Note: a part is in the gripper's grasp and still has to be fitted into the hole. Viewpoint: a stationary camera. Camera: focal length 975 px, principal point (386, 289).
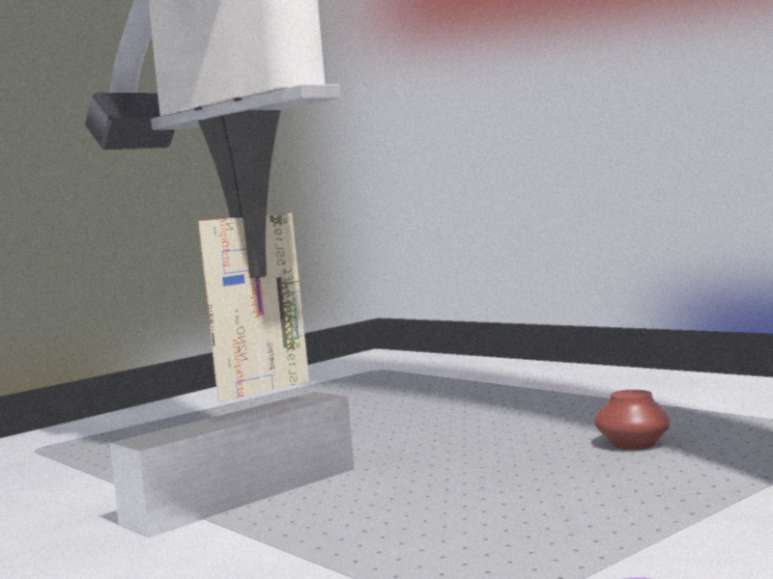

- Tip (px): (265, 391)
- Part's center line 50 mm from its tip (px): (254, 290)
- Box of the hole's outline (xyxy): [236, 399, 324, 421]
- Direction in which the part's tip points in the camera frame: [0.10, 0.99, 0.07]
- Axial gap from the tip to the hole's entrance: 11 mm
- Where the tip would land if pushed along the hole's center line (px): (267, 412)

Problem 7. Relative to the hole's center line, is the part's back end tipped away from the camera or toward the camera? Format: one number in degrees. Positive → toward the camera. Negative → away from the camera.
-1

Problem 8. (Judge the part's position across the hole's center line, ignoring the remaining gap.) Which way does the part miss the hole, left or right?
left

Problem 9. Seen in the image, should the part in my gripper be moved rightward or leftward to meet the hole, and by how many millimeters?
Rightward, 7 mm

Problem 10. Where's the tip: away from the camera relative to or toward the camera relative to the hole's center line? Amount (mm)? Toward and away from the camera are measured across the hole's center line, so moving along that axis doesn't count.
Unclear from this view: probably between 4 mm toward and 6 mm away. A closer look or another angle would help.
